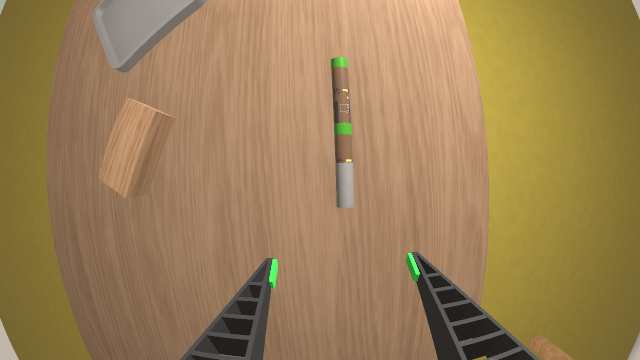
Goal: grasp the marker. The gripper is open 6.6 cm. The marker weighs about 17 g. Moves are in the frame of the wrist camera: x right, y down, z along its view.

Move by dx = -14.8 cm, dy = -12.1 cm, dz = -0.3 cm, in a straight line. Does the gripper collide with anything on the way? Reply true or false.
false

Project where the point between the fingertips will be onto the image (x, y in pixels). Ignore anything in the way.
(114, 58)
